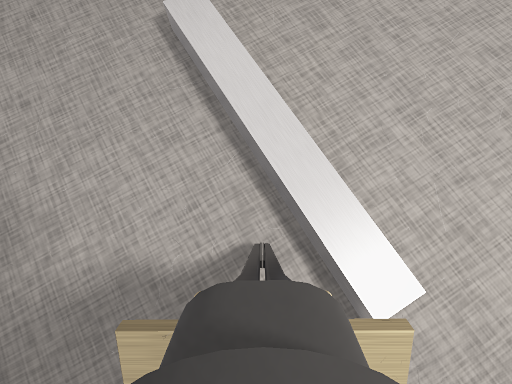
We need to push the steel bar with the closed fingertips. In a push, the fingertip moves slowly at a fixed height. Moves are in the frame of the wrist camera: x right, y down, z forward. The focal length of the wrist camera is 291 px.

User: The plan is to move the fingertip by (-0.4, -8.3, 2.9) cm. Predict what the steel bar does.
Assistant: It slides along with almost no turn.

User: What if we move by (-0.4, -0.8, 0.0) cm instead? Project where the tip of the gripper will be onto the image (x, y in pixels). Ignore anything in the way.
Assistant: (254, 231)

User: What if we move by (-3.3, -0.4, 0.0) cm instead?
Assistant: (203, 238)

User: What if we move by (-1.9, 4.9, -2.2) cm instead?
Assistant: (223, 354)

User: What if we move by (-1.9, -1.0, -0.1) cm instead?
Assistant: (229, 227)

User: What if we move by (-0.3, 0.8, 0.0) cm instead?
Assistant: (256, 259)
